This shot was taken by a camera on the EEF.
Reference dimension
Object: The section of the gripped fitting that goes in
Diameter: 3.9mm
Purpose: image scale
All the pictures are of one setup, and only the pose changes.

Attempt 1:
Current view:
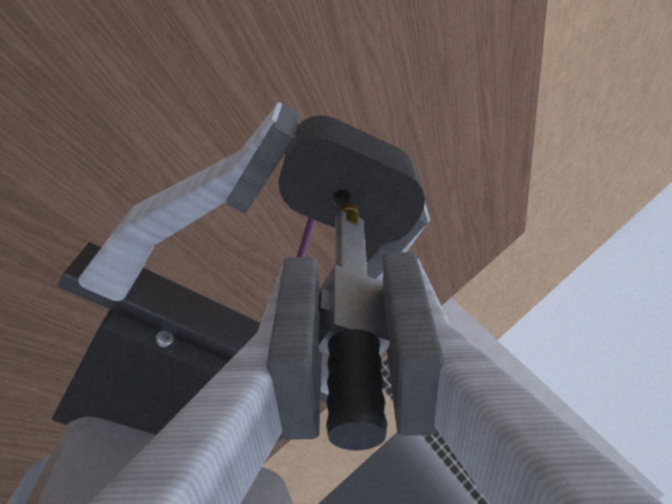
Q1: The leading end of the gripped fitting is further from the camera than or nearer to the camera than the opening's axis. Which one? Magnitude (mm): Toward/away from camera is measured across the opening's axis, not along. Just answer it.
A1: 1.6 mm further

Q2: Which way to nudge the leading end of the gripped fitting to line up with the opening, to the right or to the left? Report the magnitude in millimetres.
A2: 1.5 mm left

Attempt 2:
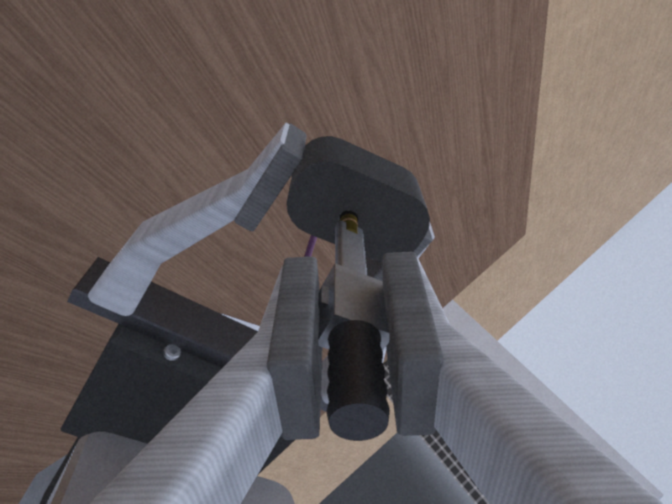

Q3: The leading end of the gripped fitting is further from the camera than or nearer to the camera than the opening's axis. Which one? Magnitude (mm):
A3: 0.0 mm

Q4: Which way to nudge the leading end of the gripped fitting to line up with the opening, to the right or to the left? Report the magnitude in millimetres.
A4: 0.0 mm

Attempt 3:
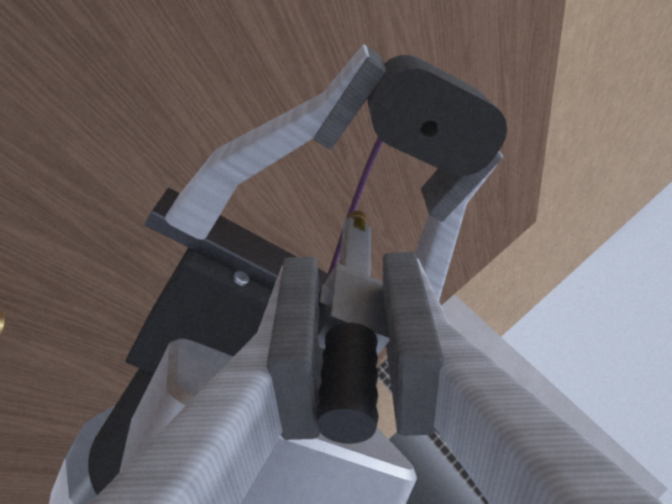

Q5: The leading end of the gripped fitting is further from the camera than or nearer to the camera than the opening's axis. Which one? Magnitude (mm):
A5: 8.2 mm further

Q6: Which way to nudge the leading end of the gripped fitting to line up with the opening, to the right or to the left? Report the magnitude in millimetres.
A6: 20.9 mm right

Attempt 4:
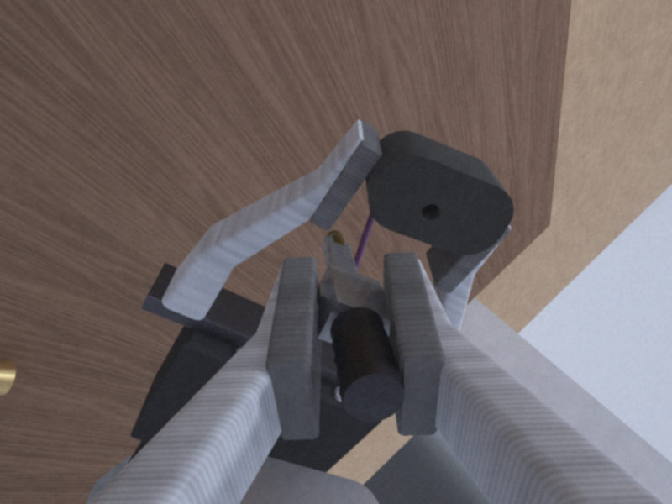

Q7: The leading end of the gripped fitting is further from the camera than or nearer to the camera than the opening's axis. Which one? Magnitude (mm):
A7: 1.4 mm further

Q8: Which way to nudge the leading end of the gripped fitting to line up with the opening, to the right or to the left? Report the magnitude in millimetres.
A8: 22.4 mm right

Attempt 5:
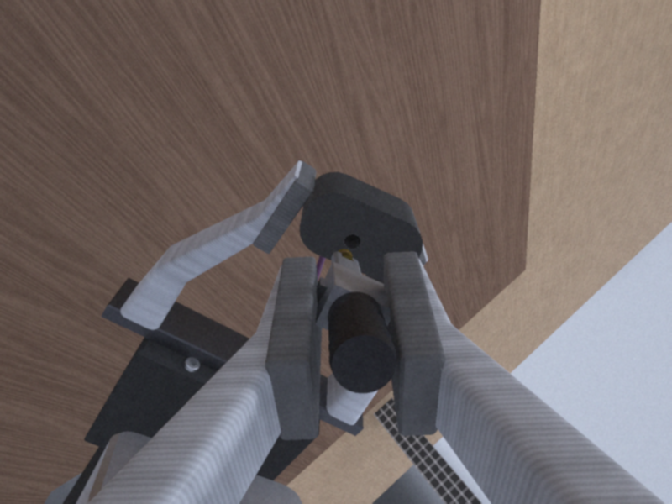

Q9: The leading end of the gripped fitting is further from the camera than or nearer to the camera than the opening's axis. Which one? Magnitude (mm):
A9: 3.2 mm nearer

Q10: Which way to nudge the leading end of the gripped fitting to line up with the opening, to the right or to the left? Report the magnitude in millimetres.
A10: 2.3 mm right

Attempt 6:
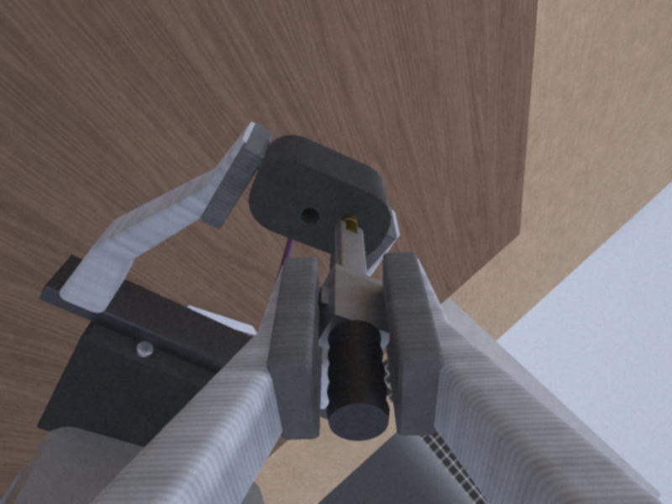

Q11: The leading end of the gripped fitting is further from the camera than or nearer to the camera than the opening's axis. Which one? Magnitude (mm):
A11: 0.5 mm nearer

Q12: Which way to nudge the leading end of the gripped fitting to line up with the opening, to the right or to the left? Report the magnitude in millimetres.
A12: 8.7 mm left

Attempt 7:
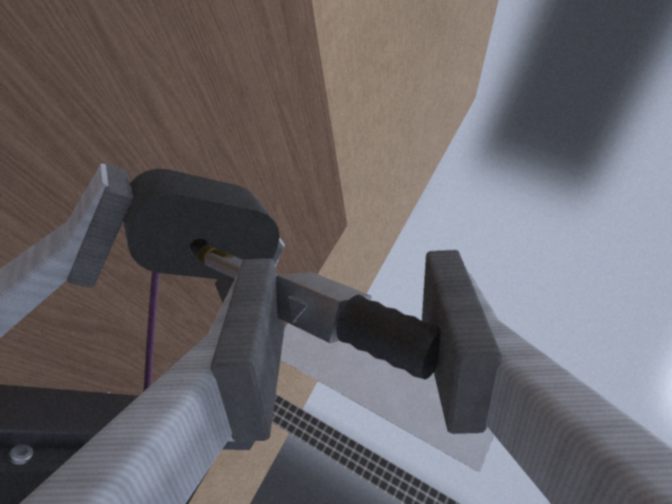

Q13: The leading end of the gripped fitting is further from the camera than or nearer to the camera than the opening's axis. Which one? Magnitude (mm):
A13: 1.6 mm nearer

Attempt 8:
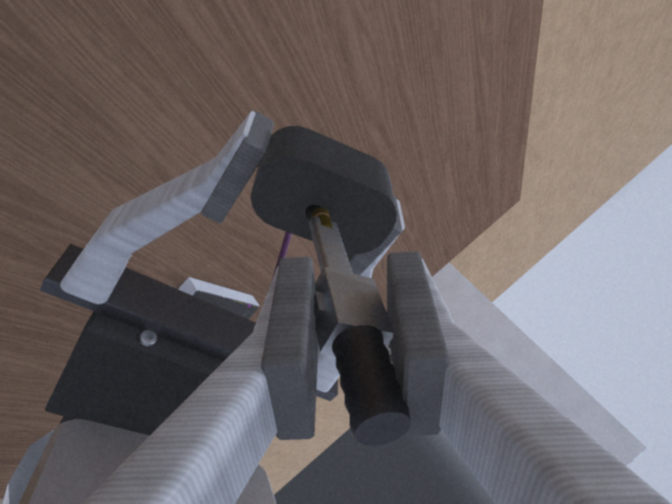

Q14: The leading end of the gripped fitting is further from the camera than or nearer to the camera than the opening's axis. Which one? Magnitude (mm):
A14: 0.4 mm nearer

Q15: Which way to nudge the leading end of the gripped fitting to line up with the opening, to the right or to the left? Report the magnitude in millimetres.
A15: 1.1 mm left
